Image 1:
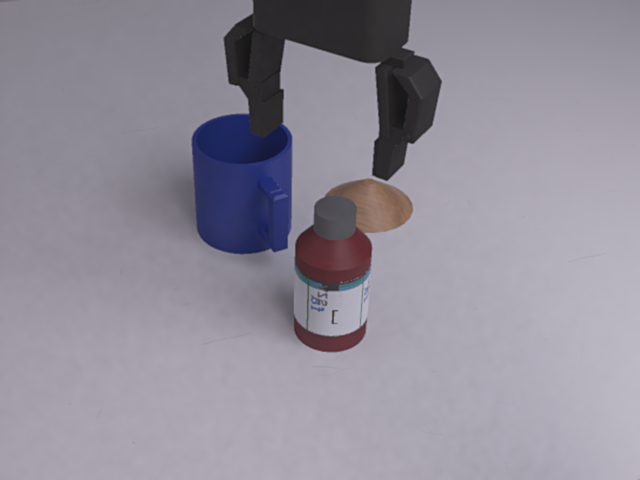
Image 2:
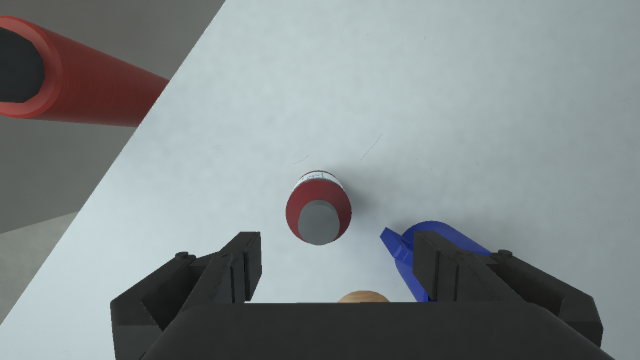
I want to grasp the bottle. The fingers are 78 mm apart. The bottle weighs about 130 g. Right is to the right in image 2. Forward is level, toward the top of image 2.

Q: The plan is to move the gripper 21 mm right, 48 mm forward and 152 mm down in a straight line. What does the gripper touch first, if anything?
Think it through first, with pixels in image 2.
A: Path of the gripper's tip: (337, 252) to (347, 150)
Height above the table: 147 mm to -5 mm
After 74 mm, a finger hits the bottle at (292, 201).
Answer: The bottle
